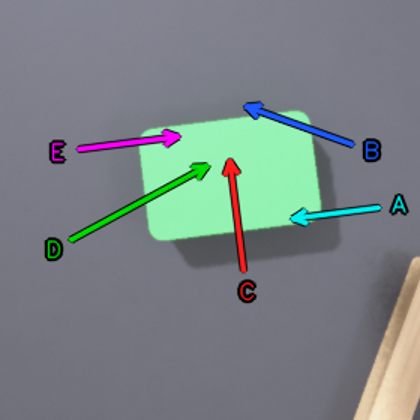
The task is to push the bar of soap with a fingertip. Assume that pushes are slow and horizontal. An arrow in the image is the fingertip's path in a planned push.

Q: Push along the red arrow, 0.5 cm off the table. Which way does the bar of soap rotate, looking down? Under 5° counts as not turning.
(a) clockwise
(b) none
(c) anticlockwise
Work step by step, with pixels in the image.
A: The push goes from [243, 270] to [230, 161].
In the image, it goes mostly up.
The center of mass is at [230, 174].
The push's line passes through the center of mass.
Pushing up, through the center of mass, slides it with almost no turn.
Answer: b
